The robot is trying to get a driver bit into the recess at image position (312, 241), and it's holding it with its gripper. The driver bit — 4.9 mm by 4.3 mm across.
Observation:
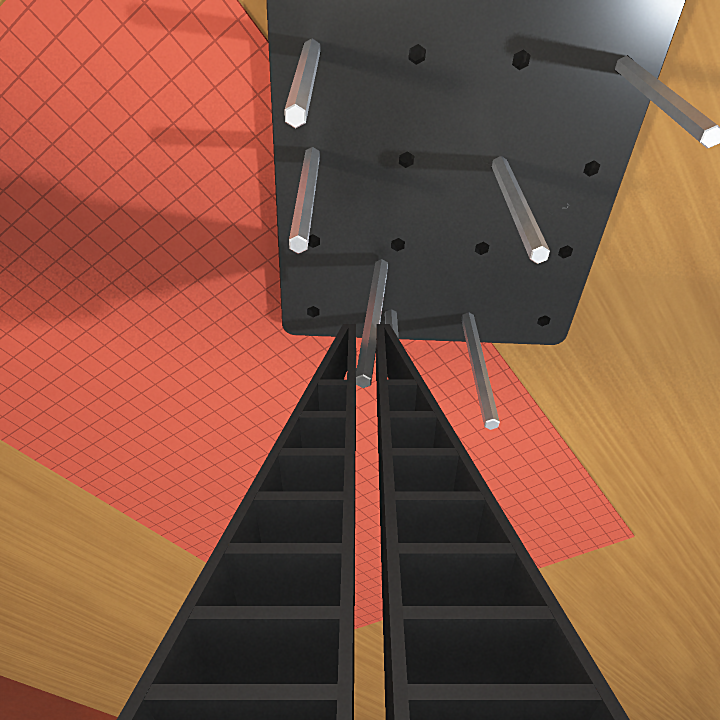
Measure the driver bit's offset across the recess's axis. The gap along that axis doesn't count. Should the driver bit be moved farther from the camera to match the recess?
No
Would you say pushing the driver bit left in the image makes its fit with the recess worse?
No
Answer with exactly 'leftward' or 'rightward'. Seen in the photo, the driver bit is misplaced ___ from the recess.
rightward
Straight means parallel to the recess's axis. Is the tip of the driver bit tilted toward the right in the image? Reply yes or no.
yes
